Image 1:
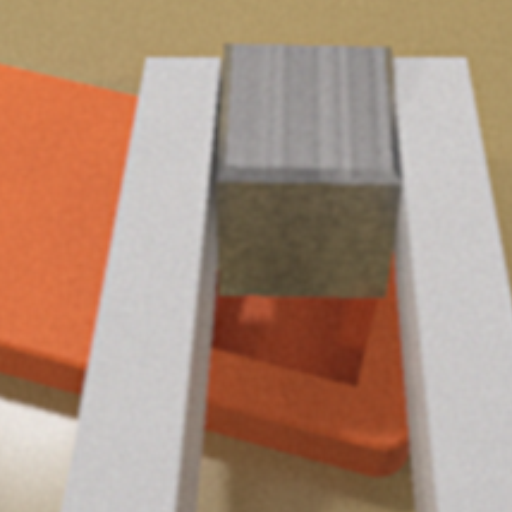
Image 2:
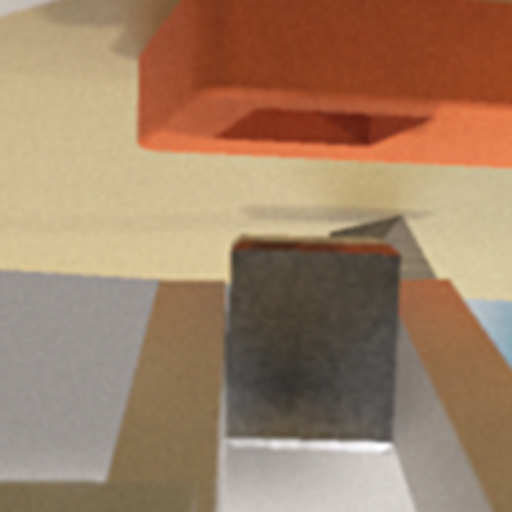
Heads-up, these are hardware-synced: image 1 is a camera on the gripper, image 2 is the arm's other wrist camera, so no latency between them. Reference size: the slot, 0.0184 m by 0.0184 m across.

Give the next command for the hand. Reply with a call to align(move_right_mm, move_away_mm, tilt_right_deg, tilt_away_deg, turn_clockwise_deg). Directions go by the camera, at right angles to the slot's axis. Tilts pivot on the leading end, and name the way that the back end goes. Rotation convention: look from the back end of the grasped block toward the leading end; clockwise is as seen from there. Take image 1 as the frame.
align(-0.6, -1.3, -1, -7, 15)
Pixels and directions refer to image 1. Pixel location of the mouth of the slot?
(296, 287)
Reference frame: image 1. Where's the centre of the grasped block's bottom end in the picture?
(302, 231)
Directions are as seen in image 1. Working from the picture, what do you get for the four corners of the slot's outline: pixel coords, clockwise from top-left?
(242, 198), (393, 235), (356, 387), (193, 343)
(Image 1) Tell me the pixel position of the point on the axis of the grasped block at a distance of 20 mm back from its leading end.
(308, 109)
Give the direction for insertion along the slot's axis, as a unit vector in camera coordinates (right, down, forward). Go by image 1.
[-0.01, 0.62, 0.78]
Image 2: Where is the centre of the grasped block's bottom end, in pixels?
(311, 238)
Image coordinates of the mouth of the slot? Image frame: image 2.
(318, 129)
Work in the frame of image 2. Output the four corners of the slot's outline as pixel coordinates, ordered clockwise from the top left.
(211, 139), (257, 107), (437, 117), (369, 147)
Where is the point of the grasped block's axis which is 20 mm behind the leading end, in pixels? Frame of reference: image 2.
(303, 426)
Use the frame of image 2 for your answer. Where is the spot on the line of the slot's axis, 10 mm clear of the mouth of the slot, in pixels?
(317, 225)
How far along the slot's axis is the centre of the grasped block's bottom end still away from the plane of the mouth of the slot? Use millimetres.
11 mm
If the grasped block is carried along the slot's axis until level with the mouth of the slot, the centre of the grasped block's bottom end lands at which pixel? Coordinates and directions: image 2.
(312, 131)
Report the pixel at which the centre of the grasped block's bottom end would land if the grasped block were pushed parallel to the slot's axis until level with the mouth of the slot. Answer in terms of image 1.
(301, 277)
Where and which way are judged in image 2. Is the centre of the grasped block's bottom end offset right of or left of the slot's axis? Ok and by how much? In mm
left, 1 mm
